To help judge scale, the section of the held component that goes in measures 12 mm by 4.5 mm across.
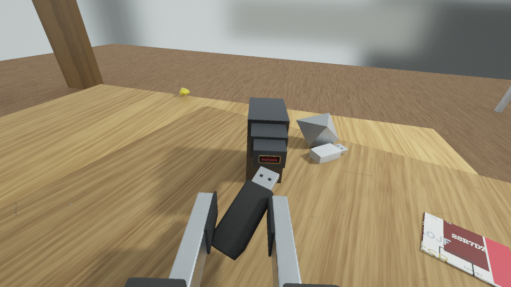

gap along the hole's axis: 6.9 mm
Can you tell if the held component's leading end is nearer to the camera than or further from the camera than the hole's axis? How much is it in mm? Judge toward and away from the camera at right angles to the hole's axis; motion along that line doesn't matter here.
3.9 mm further
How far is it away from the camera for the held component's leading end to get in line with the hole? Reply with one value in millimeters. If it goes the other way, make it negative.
-3.9
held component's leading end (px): (269, 171)
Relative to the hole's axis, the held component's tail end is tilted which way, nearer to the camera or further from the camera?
further
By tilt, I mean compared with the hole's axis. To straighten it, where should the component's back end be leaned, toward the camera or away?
It should be leaned toward the camera.
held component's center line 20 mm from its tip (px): (253, 200)
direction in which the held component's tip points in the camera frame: [0.49, -0.70, 0.52]
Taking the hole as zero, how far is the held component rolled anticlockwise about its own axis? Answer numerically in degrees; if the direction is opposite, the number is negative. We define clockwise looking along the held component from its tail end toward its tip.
0
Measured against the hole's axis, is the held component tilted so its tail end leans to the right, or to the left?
left
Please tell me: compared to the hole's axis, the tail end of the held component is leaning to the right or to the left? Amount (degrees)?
30° left
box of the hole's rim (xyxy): [259, 155, 280, 163]
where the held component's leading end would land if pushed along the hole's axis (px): (269, 164)
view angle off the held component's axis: 62°
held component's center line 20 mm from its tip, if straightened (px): (271, 196)
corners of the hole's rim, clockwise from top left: (259, 155), (280, 156), (279, 163), (259, 162)
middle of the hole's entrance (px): (269, 159)
